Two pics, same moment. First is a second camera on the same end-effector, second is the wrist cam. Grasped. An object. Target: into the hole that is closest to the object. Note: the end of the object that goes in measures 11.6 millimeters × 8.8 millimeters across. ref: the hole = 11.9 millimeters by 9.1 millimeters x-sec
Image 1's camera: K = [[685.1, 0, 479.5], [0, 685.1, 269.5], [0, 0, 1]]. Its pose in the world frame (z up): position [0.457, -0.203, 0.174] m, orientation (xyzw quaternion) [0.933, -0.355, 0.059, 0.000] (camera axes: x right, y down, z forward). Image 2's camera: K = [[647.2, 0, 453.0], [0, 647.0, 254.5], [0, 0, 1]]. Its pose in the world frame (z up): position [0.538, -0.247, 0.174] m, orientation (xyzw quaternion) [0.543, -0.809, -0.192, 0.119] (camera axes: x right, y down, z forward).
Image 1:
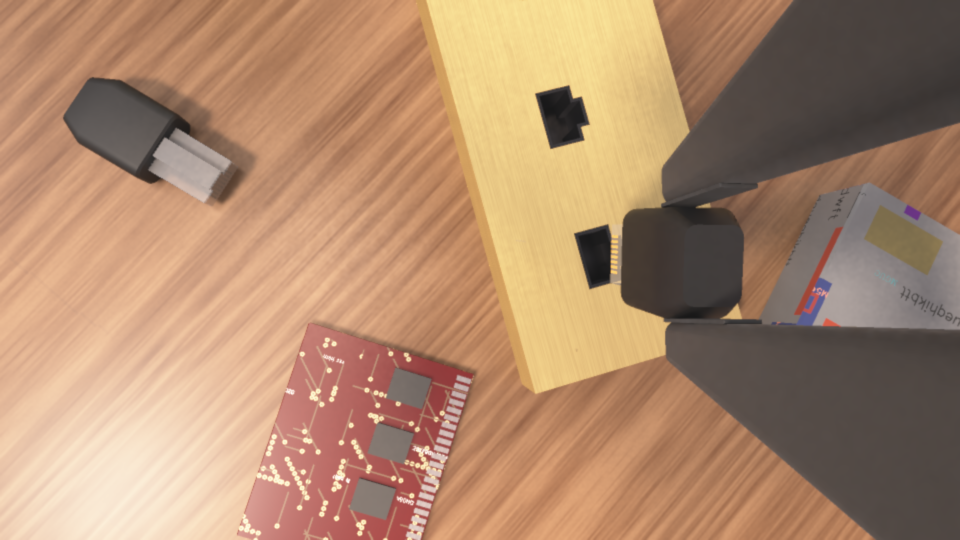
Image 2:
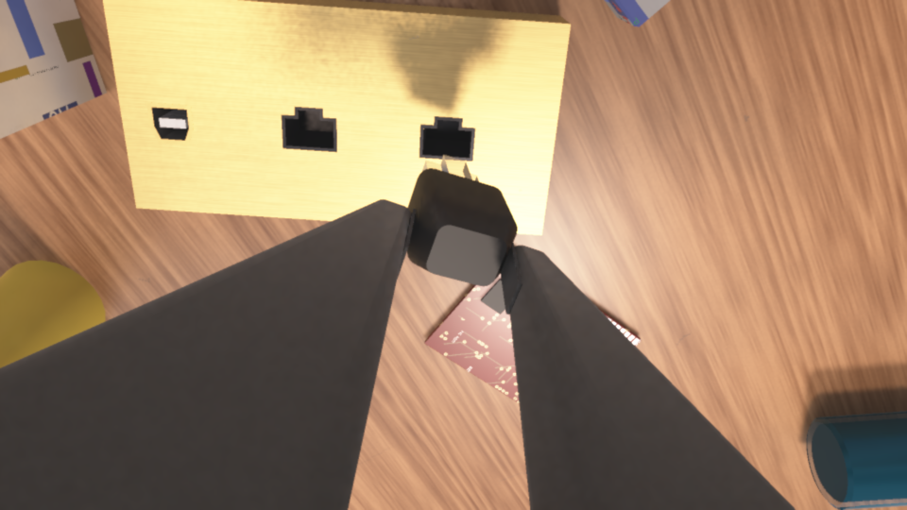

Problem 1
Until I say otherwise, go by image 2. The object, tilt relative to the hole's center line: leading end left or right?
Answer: left

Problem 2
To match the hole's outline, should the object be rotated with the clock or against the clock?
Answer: against

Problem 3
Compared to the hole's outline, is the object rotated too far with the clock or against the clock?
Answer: with

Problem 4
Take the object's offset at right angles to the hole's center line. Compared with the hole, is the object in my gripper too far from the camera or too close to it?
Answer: It's too far from the camera.

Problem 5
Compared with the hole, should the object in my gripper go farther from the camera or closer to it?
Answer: It should go closer to the camera.
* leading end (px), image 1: (626,253)
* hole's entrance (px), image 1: (598,256)
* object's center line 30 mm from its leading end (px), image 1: (694,263)
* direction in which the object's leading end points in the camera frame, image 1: [-0.14, -0.07, 0.99]
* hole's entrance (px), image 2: (446,143)
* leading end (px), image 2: (446,181)
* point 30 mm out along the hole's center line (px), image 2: (443,184)
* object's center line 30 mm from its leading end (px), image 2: (462,240)
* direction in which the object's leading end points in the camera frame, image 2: [-0.10, -0.45, 0.89]
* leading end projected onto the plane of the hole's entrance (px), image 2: (448,148)
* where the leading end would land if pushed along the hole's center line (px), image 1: (593,260)
